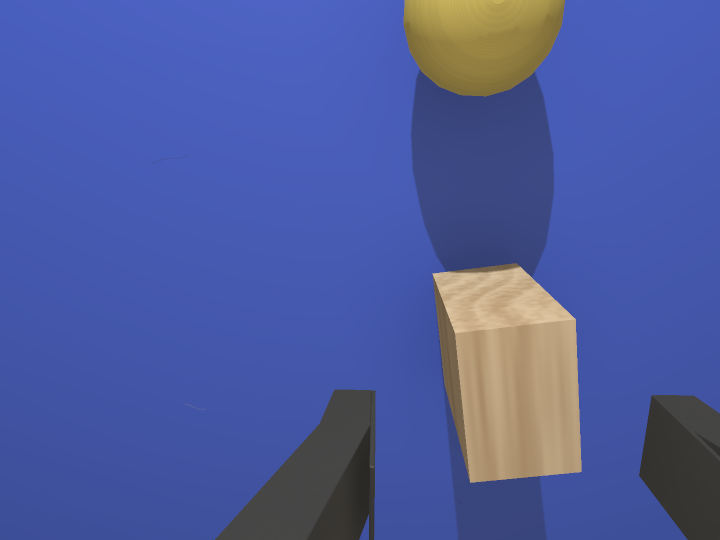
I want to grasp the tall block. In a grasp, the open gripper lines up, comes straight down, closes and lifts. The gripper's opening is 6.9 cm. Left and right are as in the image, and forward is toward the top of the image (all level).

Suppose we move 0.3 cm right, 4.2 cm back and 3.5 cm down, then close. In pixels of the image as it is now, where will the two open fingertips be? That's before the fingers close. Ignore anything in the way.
[383, 482] and [585, 487]

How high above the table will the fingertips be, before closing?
3.7 cm

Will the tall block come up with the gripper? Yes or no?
No
